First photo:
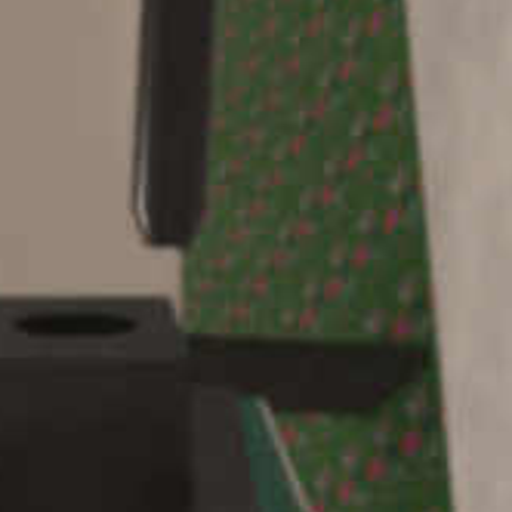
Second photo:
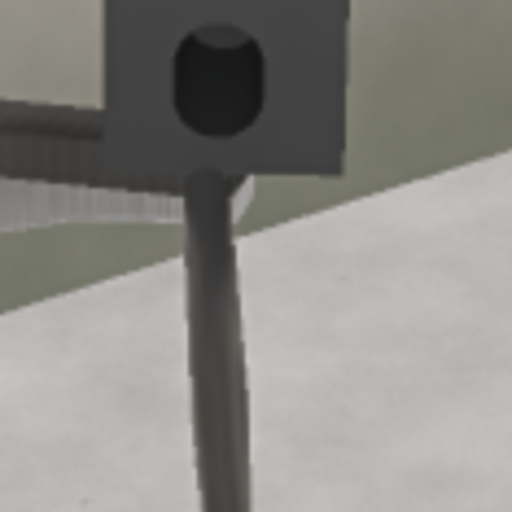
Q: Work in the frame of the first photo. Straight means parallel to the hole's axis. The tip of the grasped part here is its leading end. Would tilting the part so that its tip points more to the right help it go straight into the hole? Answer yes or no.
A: yes
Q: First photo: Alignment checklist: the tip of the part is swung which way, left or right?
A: left
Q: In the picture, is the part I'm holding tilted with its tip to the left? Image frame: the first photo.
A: Yes
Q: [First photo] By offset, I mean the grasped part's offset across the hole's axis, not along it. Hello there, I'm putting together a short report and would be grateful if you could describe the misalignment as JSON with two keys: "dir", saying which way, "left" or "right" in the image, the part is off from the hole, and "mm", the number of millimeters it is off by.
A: {"dir": "right", "mm": 9.5}
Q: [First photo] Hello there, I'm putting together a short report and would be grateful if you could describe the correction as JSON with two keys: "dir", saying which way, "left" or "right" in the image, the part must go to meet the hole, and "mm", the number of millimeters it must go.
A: {"dir": "left", "mm": 9.5}
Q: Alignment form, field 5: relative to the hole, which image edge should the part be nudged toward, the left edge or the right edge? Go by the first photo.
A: Left edge
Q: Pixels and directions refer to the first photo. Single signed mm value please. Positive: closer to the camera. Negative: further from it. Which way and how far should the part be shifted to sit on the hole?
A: -0.7
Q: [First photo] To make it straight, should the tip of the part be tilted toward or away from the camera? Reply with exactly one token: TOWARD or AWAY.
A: AWAY
